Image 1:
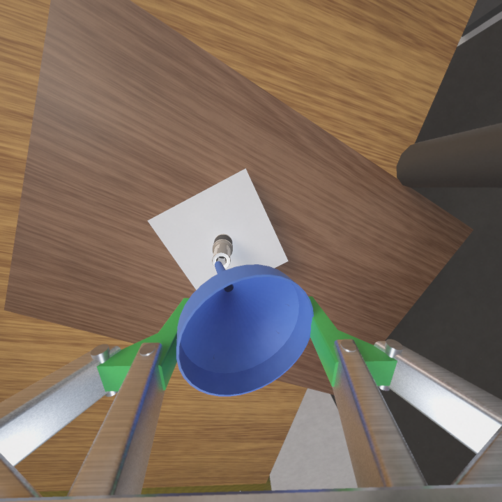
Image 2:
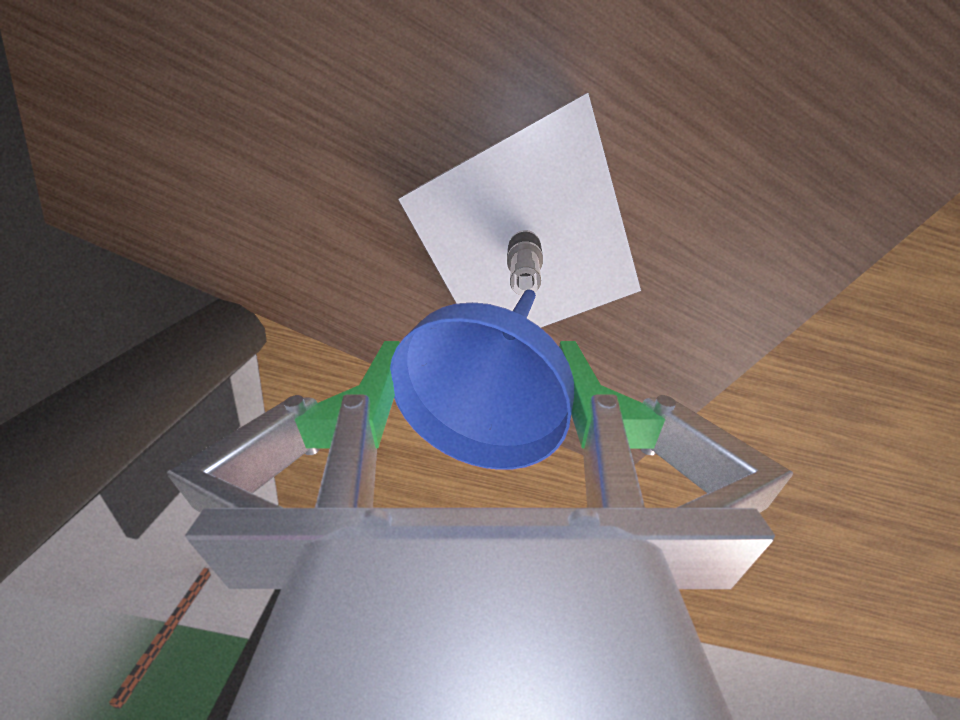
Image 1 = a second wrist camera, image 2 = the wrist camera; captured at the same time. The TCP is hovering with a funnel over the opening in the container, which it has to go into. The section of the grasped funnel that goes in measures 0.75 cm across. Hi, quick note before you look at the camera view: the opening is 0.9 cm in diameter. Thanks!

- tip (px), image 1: (218, 264)
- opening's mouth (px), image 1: (221, 261)
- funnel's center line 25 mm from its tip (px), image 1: (224, 278)
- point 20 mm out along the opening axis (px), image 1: (220, 270)
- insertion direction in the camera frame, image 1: [-0.11, -0.31, 0.94]
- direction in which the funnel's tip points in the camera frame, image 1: [-0.33, -0.30, 0.90]
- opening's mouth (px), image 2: (525, 281)
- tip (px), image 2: (529, 295)
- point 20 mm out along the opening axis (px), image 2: (525, 298)
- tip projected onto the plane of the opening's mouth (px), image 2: (528, 285)
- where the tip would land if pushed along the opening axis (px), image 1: (219, 259)
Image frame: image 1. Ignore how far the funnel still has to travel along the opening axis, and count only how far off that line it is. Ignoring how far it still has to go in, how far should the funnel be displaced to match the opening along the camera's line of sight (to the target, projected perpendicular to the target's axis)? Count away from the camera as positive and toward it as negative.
+1.5 mm
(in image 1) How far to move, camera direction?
1.5 mm away from the camera.
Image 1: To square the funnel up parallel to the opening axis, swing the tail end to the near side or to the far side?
far side
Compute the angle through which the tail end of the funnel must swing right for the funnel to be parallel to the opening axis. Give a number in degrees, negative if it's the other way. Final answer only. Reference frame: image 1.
-12
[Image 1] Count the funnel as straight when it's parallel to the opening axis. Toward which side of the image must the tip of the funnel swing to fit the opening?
Right
